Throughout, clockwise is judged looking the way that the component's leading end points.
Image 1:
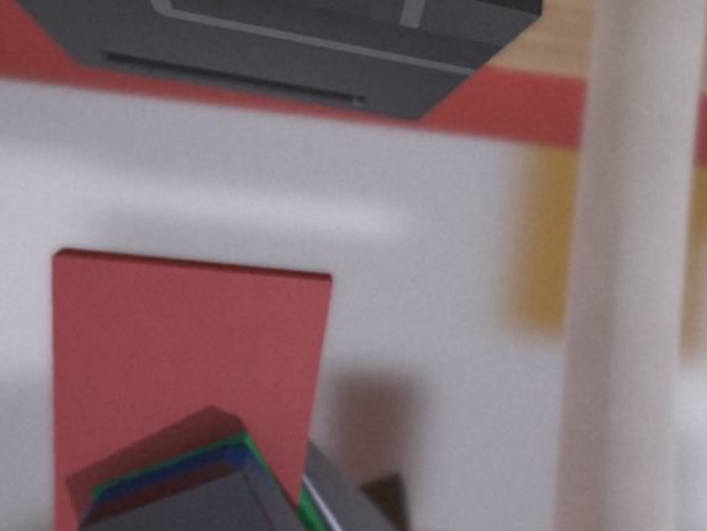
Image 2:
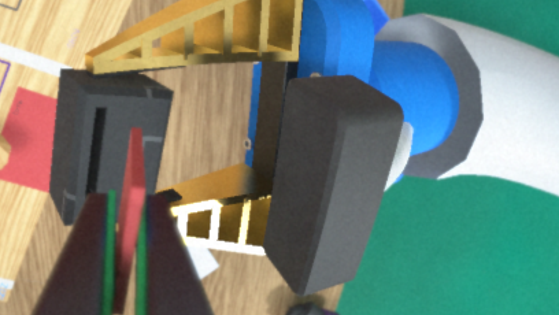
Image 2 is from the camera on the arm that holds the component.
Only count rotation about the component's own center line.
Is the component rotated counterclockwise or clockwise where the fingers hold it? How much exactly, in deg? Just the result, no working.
6 deg clockwise
